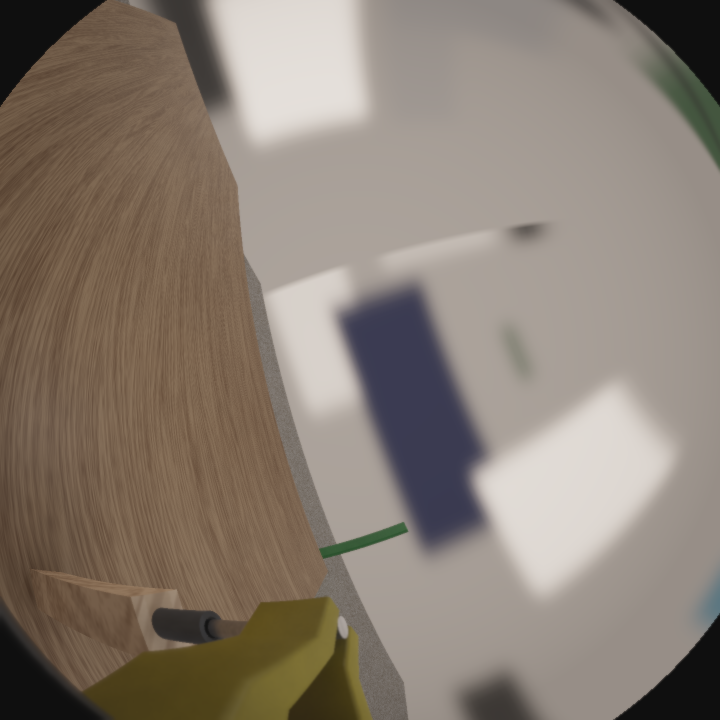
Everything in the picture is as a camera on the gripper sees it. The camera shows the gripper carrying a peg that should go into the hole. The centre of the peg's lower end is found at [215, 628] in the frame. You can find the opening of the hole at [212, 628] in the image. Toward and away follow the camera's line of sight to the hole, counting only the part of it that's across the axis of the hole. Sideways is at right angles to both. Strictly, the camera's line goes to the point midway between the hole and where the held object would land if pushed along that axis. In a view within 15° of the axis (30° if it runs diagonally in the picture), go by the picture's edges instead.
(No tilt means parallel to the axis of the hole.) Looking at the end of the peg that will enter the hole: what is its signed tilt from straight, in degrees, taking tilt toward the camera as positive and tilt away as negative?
-4°
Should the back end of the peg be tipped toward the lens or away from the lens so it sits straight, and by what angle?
Away from the lens, 4°
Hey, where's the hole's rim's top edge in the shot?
[211, 618]
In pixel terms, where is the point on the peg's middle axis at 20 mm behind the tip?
[260, 631]
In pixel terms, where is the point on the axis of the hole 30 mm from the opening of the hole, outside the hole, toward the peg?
[286, 626]
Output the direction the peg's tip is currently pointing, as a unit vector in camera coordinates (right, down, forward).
[-0.94, 0.35, 0.01]
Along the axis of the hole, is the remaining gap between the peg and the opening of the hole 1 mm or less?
yes
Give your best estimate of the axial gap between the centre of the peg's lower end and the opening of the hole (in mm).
0
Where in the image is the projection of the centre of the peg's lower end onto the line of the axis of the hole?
[214, 628]
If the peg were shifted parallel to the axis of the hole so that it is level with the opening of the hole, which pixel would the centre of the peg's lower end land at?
[214, 628]
